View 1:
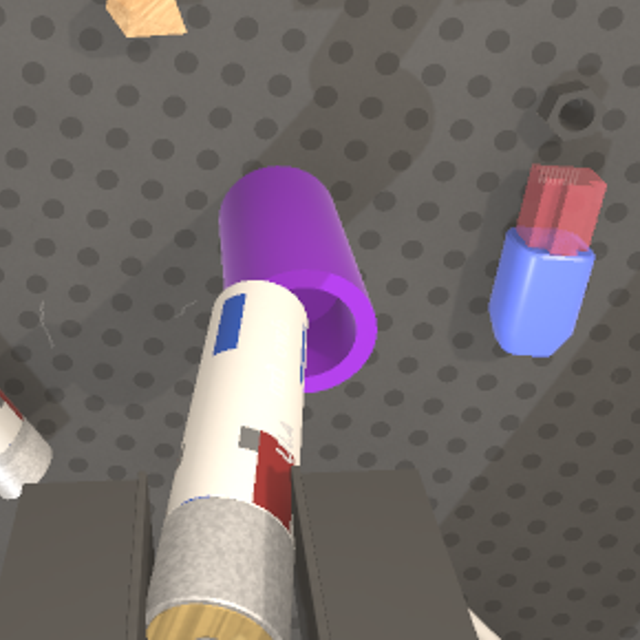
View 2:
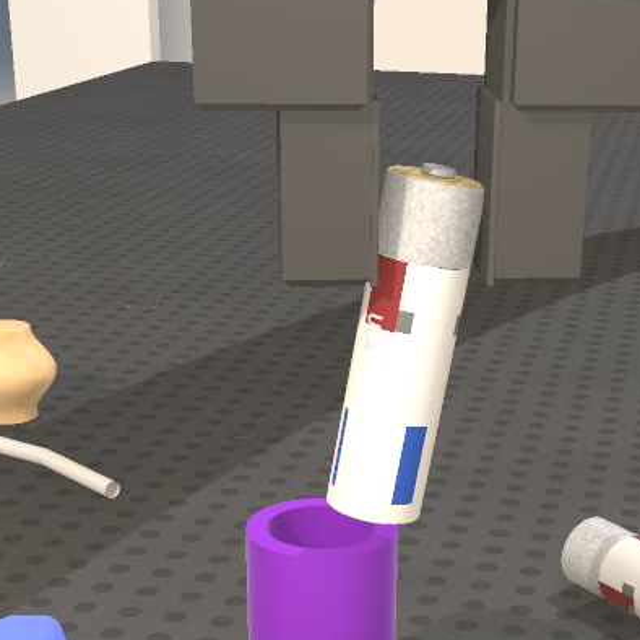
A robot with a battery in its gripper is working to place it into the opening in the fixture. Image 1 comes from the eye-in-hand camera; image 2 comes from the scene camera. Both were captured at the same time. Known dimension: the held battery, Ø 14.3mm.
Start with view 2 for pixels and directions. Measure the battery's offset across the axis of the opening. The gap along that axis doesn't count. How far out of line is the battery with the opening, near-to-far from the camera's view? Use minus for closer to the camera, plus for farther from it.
-7 mm
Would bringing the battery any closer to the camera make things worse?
Yes
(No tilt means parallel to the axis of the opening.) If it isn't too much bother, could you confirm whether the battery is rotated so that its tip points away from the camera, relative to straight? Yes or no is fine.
No
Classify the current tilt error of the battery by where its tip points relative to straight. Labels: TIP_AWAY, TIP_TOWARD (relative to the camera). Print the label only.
TIP_TOWARD
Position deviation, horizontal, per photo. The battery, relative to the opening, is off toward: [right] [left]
Right
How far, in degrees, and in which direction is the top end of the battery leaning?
10° to the right
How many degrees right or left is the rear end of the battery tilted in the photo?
10° right.
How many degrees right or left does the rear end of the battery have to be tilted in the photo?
10° left.
